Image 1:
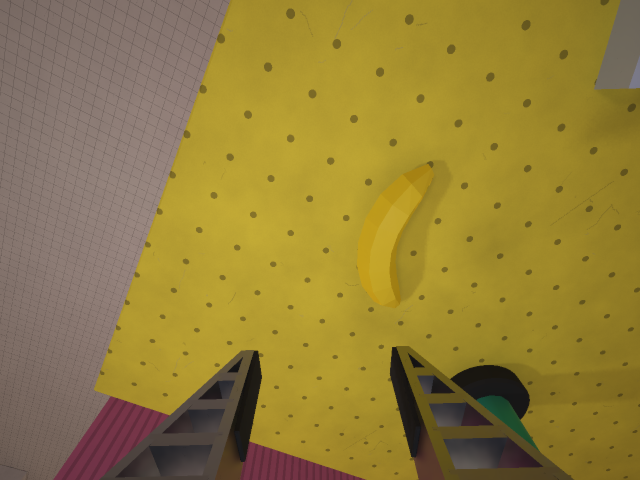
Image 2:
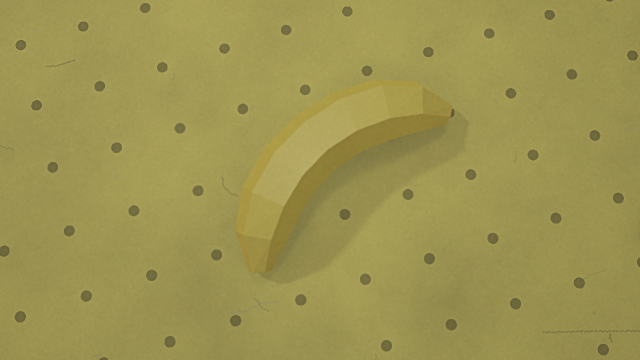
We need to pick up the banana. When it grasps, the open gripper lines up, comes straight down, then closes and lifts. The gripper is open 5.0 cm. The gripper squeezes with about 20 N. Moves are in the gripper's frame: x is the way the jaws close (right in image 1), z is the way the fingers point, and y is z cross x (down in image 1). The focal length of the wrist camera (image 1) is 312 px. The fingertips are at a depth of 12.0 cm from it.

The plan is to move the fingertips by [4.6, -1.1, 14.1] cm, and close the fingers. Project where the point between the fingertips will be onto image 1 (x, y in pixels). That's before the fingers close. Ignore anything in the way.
[380, 210]

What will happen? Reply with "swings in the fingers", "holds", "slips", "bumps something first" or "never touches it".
bumps something first

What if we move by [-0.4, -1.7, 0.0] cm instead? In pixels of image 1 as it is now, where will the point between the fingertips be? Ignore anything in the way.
[312, 327]
